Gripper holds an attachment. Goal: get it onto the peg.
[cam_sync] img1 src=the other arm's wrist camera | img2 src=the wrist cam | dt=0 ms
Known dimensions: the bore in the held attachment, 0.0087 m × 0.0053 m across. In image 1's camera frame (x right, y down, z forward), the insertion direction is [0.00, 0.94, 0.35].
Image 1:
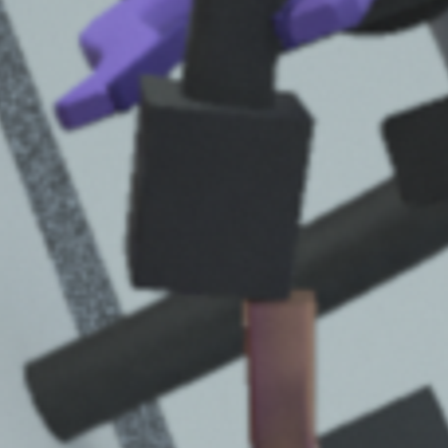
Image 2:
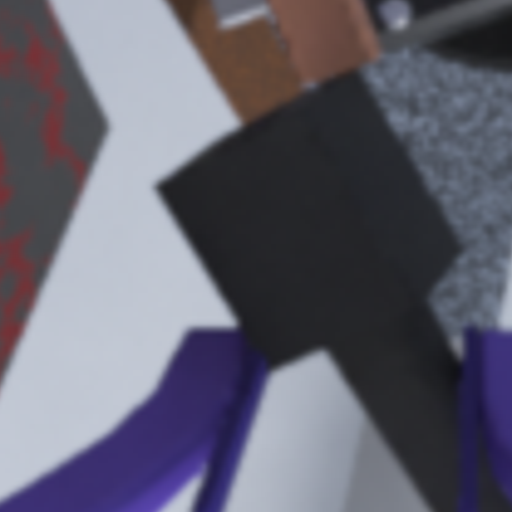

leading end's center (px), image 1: [204, 273]
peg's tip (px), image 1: [279, 296]
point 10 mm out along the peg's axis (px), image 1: [277, 215]
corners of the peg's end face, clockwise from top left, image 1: [246, 290], [315, 290], [314, 303], [242, 303]
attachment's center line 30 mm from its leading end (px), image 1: [234, 24]
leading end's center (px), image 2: [255, 124]
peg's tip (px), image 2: [341, 70]
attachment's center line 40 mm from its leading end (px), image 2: [459, 463]
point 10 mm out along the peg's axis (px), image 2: [378, 163]
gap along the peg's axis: 1.8 mm
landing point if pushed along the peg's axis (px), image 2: [248, 107]
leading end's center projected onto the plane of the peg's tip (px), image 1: [205, 287]
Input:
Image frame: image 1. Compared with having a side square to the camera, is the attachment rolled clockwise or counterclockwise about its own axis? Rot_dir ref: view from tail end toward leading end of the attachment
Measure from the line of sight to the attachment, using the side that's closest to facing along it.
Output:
counterclockwise
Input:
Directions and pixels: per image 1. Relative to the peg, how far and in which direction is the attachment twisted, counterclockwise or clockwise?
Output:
It's twisted 13° counterclockwise.
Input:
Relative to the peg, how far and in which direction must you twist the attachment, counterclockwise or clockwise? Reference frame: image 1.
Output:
Twist it 13° clockwise.
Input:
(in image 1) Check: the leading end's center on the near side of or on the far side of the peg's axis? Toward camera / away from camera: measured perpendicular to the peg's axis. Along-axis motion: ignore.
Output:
far side
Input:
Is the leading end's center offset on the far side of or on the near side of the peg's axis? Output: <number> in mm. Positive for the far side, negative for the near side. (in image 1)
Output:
+4.2
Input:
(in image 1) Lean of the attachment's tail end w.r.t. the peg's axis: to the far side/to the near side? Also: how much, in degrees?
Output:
near side, 1°
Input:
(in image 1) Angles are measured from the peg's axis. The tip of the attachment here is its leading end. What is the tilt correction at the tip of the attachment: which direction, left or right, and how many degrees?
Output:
Right, 9°
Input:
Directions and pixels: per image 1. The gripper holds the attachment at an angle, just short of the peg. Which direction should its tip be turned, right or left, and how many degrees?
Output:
Right, 9 degrees
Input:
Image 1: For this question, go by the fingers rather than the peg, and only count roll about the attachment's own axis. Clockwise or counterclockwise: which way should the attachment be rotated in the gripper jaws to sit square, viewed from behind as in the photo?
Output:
Clockwise
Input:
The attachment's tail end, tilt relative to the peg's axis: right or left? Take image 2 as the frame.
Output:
right
